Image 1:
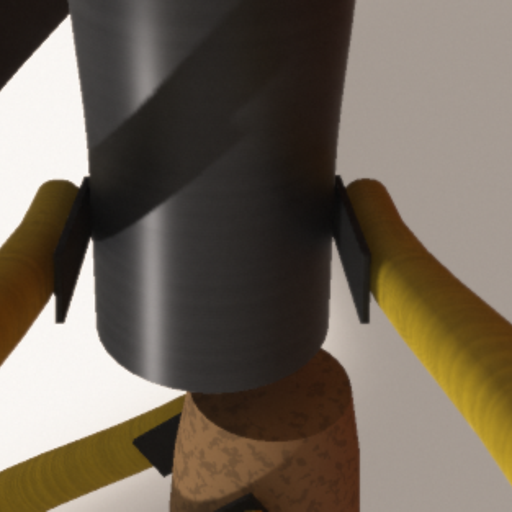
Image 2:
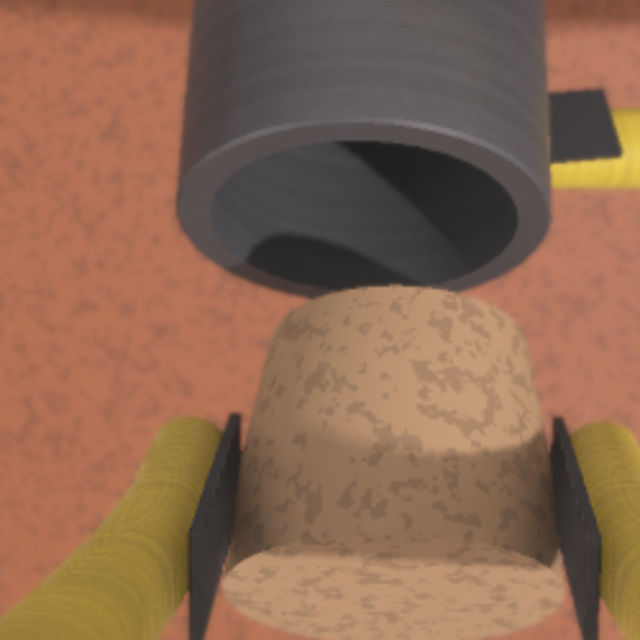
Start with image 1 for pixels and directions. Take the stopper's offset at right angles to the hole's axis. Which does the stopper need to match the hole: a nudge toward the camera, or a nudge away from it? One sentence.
It needs a nudge away from the camera.

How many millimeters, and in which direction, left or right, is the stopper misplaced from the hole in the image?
9.1 mm, right
